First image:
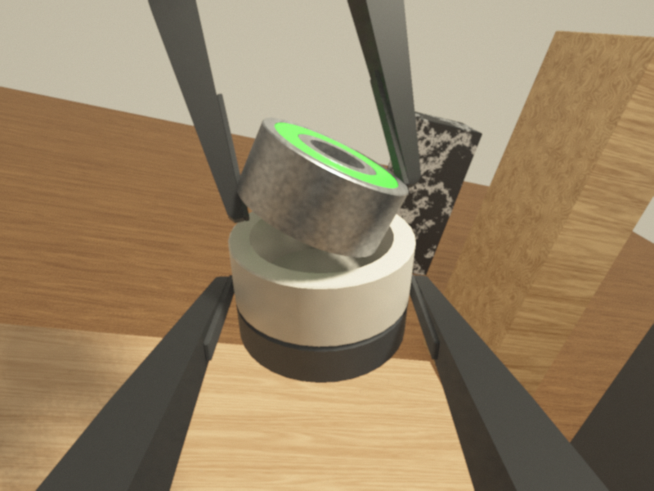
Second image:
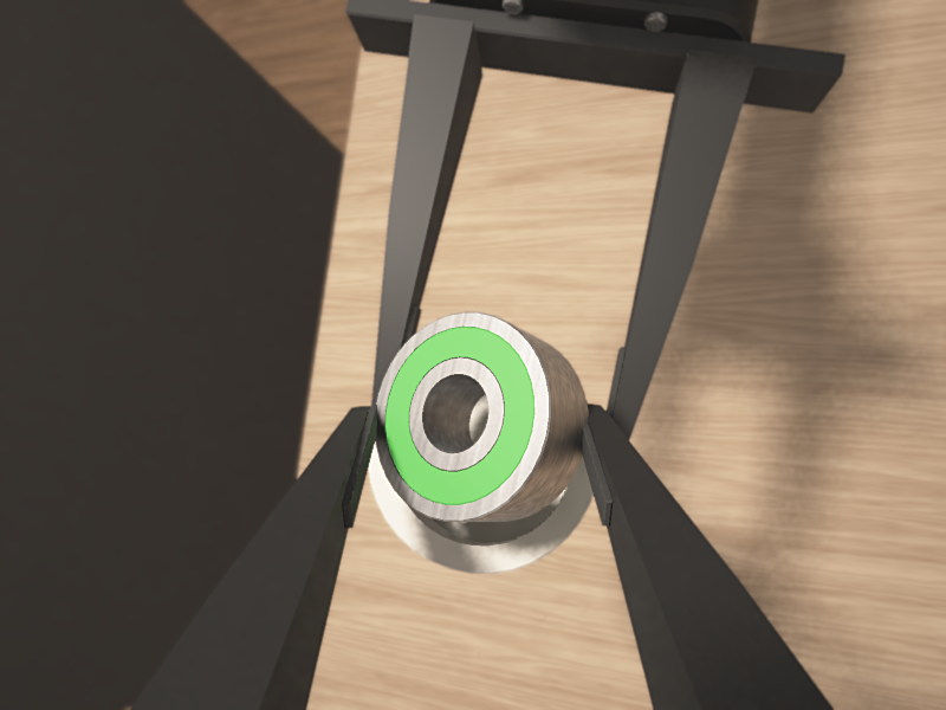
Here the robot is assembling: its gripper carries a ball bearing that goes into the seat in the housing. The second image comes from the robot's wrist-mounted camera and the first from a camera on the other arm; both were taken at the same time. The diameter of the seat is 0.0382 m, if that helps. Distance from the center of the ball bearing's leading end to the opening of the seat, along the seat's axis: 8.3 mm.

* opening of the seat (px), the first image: [321, 232]
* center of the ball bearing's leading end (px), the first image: [309, 213]
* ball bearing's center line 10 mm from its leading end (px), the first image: [326, 177]
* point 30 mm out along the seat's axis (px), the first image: [321, 119]
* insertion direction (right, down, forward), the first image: [0.00, 0.86, 0.51]
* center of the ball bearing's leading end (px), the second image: [499, 424]
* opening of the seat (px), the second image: [481, 451]
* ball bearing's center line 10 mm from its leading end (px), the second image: [473, 417]
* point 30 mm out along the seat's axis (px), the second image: [465, 432]
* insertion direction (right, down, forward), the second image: [0.10, 0.25, 0.96]
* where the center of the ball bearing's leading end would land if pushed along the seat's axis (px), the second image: [502, 429]
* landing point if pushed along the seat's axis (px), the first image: [309, 243]
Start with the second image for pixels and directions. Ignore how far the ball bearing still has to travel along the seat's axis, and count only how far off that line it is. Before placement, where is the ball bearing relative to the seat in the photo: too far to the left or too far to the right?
It's too far to the right.
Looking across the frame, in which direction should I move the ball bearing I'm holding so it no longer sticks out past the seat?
To the left.
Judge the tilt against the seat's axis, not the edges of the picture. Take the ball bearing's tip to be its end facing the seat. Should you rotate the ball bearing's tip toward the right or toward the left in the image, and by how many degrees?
Toward the left, 26°
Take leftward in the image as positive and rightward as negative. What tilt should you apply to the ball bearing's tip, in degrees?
26°
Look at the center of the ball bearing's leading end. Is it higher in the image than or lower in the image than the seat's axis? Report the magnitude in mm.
4.4 mm higher
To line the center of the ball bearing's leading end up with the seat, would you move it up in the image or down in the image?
down
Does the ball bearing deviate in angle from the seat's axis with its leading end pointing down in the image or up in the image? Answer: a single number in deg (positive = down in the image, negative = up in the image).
0
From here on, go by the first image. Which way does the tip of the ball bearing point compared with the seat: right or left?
Left
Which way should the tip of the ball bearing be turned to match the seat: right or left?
Right
